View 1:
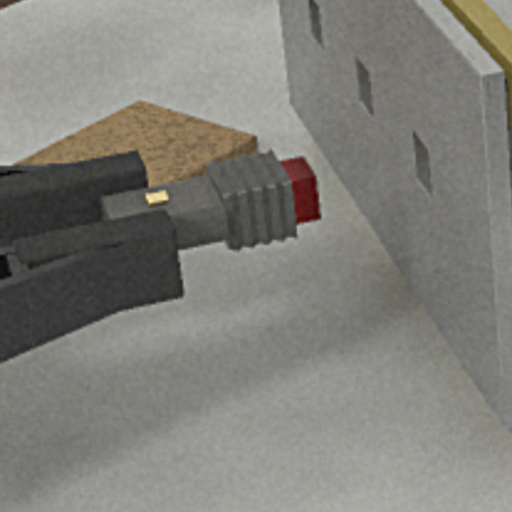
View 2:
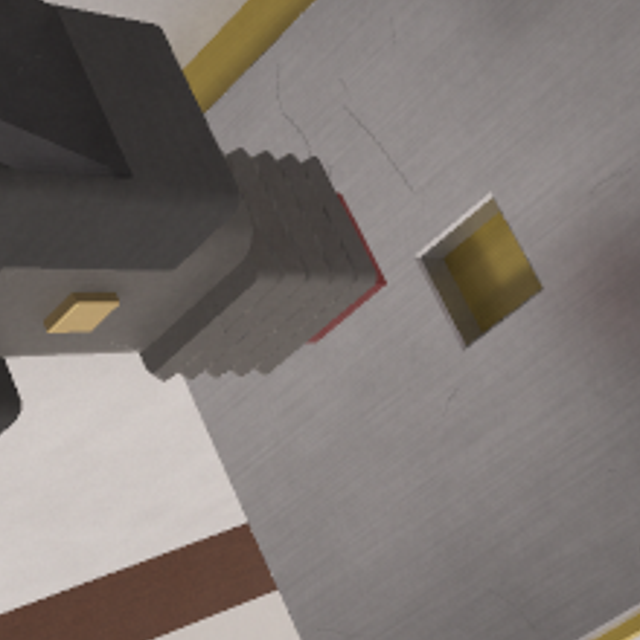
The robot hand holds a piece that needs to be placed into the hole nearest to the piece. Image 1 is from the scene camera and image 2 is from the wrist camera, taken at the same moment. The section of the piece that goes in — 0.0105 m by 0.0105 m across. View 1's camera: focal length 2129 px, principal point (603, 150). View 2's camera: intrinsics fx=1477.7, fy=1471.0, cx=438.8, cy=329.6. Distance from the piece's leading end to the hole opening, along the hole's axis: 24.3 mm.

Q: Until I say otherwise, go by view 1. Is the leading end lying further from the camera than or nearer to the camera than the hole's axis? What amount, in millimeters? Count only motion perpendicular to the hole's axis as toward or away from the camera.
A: 0.0 mm
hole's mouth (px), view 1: (421, 164)
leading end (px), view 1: (312, 187)
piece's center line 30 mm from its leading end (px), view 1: (173, 216)
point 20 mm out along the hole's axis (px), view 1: (332, 183)
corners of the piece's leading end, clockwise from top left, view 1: (304, 157), (316, 176), (321, 217), (309, 198)
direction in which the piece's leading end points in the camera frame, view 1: [0.93, -0.20, 0.32]
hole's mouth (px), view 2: (477, 272)
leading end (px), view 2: (332, 268)
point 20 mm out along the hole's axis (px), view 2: (360, 269)
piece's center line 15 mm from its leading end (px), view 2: (221, 265)
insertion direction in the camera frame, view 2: [0.60, -0.02, 0.80]
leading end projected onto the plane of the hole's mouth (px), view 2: (477, 272)
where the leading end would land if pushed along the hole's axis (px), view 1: (421, 164)
